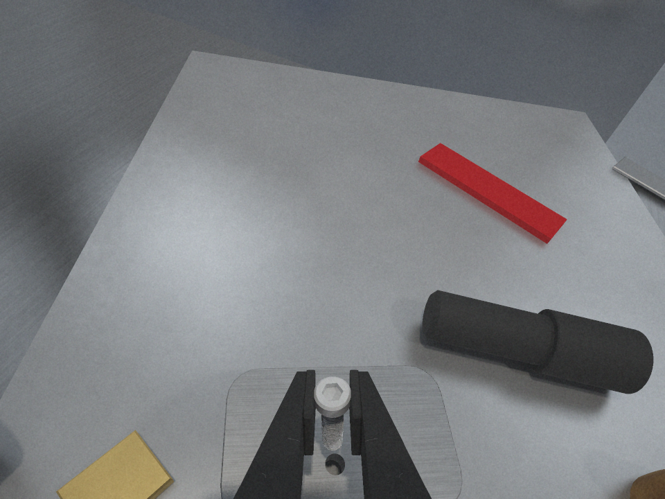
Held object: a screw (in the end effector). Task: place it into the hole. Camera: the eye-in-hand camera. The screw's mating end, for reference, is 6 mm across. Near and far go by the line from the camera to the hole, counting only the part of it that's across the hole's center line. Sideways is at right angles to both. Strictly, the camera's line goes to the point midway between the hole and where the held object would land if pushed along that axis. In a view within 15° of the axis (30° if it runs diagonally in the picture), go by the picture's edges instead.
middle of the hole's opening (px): (335, 464)
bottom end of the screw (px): (332, 440)
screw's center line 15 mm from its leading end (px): (332, 415)
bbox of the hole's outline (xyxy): [325, 453, 345, 475]
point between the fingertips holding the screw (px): (332, 387)
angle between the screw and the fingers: 69°
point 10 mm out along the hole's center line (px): (340, 454)
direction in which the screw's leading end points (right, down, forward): [0.00, 0.74, 0.68]
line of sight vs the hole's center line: 17°
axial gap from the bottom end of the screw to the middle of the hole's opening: 14.7 mm
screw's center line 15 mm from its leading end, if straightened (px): (340, 422)
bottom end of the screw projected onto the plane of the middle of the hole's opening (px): (325, 455)

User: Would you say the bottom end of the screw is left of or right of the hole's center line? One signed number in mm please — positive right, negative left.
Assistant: -3.7

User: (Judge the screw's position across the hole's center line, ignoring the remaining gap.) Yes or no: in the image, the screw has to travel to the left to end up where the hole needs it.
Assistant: No

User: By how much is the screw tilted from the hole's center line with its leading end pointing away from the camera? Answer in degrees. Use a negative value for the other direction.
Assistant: -2

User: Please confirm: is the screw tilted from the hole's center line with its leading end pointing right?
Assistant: yes

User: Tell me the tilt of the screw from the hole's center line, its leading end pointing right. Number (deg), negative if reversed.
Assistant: +10

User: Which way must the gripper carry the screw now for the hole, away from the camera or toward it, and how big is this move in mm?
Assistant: Toward the camera, 0.8 mm.

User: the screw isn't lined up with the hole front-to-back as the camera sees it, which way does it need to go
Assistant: forward, toward the camera
